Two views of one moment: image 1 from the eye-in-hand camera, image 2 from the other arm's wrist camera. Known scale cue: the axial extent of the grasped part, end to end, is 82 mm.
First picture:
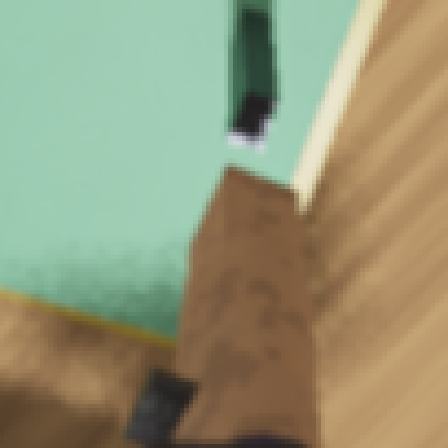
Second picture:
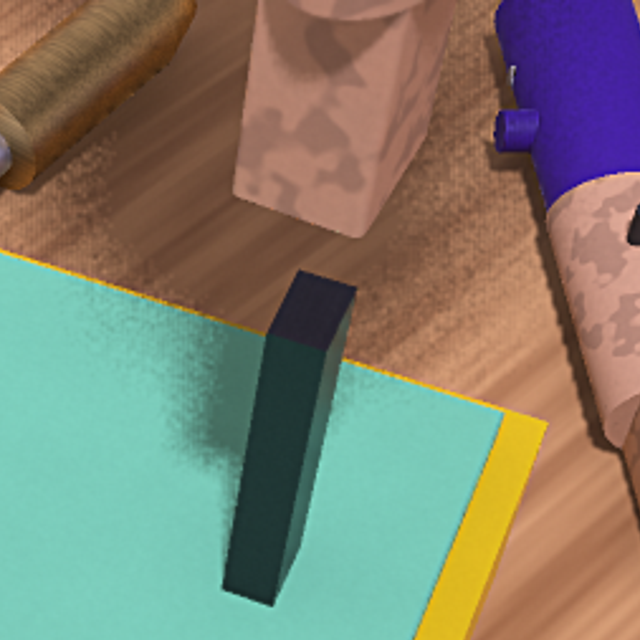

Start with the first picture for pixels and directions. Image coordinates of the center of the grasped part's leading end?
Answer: (244, 218)

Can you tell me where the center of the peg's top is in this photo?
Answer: (253, 120)

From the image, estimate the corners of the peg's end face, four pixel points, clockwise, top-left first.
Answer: (245, 90), (280, 101), (261, 151), (227, 140)

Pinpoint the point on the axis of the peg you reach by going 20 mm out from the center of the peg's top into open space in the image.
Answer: (256, 197)

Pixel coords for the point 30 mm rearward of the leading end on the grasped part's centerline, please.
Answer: (243, 382)

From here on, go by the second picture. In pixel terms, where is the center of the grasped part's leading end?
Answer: (329, 165)

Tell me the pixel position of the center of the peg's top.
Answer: (312, 309)

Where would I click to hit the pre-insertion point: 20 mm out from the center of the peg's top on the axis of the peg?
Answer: (356, 91)

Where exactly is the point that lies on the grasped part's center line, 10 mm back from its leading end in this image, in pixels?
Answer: (352, 40)

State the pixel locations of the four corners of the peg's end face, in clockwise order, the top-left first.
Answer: (298, 269), (357, 287), (326, 351), (266, 332)

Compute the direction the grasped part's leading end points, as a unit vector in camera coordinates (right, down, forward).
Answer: [0.02, 0.57, 0.82]

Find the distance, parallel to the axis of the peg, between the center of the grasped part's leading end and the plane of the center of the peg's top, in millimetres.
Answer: 17 mm

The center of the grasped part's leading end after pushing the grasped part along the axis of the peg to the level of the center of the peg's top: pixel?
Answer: (294, 348)

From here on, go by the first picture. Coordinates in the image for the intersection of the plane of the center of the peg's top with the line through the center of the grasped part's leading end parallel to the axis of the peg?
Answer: (243, 150)

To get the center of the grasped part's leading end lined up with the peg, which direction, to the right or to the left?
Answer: Right

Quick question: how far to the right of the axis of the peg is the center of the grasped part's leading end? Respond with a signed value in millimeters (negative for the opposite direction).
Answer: -1

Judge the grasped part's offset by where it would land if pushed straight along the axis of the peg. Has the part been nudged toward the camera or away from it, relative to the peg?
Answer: Away from it

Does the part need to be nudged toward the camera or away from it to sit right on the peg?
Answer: Toward it

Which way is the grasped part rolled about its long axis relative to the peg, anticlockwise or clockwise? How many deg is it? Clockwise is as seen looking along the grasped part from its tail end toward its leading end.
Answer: Clockwise, 4 degrees

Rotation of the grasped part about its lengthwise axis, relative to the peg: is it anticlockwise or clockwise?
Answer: Clockwise

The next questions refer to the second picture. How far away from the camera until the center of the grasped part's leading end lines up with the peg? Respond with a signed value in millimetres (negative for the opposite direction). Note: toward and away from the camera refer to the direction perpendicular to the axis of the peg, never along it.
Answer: 4
